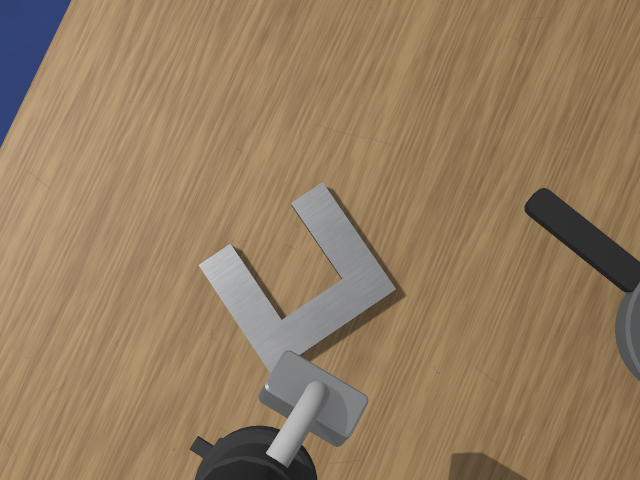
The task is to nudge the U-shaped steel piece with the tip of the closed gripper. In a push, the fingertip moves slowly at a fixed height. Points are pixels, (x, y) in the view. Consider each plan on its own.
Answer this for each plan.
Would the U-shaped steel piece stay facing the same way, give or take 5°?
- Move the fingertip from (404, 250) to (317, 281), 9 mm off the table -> Yes.
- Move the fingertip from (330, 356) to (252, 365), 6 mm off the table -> No.
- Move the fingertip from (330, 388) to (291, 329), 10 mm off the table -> No.
